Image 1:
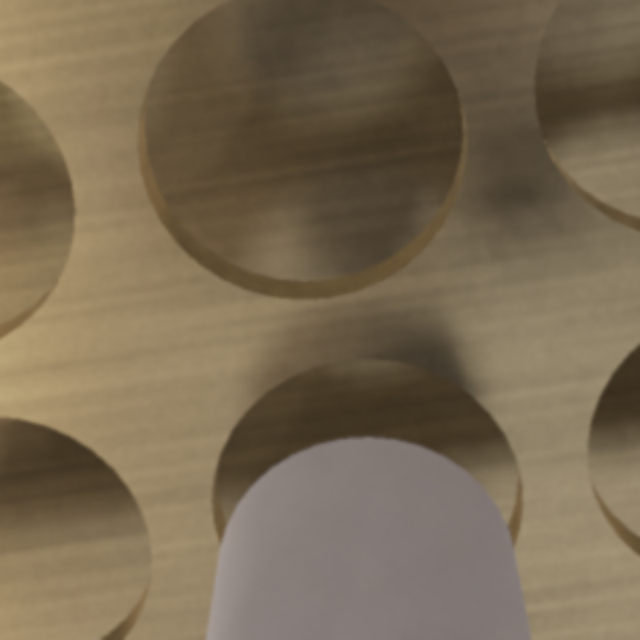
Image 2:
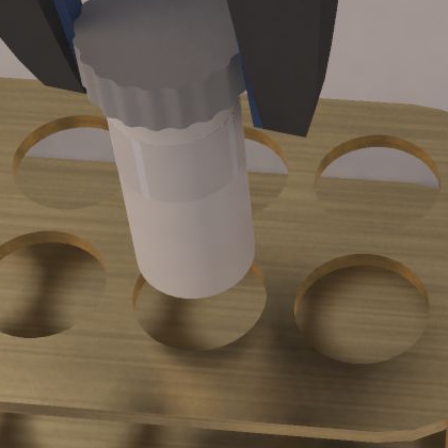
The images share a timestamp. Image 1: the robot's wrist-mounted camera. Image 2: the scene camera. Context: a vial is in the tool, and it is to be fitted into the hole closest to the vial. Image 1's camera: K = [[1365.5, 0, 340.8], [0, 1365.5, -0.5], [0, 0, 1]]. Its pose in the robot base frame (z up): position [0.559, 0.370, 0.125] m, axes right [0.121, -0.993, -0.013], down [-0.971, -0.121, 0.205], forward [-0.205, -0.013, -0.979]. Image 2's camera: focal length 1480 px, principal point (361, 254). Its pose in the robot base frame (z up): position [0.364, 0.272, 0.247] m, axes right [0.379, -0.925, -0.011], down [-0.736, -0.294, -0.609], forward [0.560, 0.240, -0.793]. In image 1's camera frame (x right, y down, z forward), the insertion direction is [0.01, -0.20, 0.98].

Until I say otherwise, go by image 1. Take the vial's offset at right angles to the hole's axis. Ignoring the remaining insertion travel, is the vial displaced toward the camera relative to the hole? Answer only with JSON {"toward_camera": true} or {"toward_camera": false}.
{"toward_camera": true}

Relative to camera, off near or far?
Near

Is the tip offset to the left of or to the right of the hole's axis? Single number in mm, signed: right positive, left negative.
-0.1
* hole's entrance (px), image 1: (367, 503)
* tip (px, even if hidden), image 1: (366, 564)
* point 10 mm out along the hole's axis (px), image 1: (368, 582)
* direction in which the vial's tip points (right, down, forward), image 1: [0.01, -0.21, 0.98]
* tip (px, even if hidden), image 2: (196, 254)
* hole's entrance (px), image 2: (199, 295)
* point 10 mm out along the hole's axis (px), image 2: (194, 261)
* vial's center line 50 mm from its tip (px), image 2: (165, 52)
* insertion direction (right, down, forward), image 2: [0.01, 0.61, 0.79]
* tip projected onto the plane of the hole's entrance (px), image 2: (202, 288)
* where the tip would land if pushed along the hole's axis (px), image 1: (366, 485)
